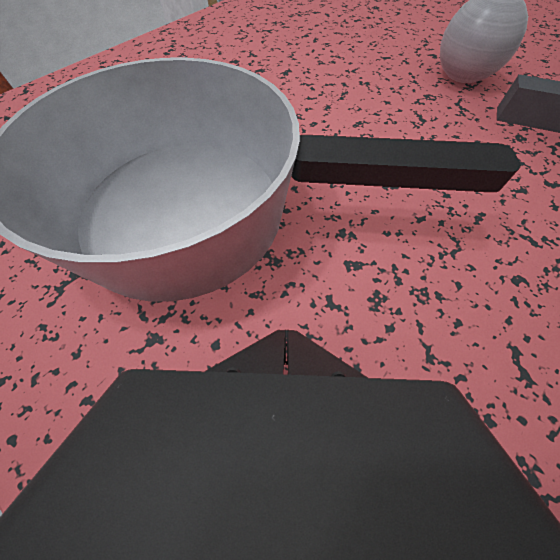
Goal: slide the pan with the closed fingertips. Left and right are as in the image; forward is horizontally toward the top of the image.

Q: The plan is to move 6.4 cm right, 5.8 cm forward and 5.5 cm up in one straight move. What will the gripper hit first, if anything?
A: Nothing
